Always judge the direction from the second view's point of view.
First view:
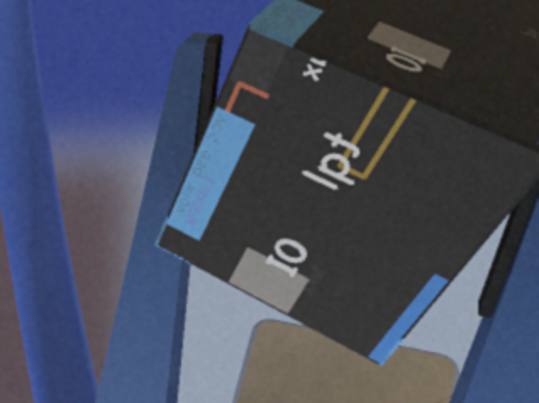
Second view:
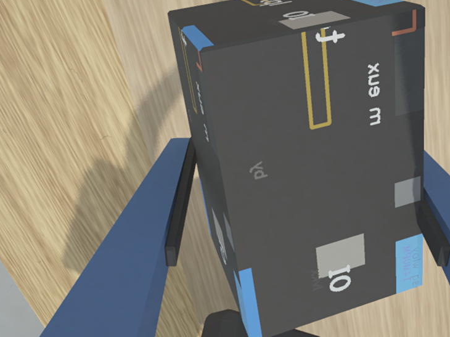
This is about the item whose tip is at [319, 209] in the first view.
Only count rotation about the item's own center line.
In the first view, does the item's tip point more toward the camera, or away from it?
toward

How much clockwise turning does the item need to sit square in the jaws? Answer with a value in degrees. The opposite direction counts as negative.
17

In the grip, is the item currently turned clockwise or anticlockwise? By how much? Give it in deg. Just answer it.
17° anticlockwise
